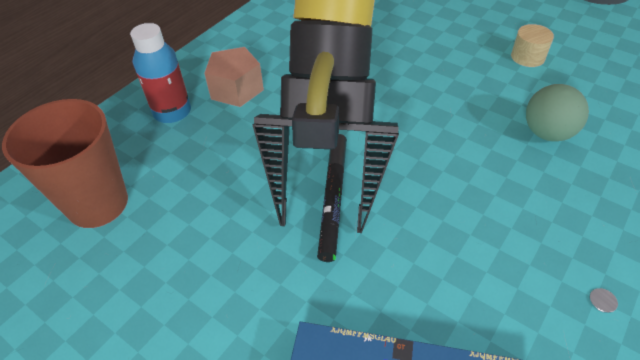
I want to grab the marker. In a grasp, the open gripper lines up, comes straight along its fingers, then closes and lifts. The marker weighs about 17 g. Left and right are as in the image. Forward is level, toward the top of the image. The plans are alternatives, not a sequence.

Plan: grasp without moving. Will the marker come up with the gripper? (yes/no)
yes

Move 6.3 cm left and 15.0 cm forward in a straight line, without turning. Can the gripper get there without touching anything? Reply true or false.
false

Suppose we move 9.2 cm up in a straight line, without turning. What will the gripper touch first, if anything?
Nothing

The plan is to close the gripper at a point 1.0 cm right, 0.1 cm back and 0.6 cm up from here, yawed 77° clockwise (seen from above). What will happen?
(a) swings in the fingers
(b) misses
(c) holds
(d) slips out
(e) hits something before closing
e

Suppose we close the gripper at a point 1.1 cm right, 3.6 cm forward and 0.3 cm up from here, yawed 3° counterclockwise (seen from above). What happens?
It's held firmly, and lifts cleanly.

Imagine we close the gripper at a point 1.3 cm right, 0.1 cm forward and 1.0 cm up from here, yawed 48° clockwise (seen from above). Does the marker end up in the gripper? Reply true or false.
false
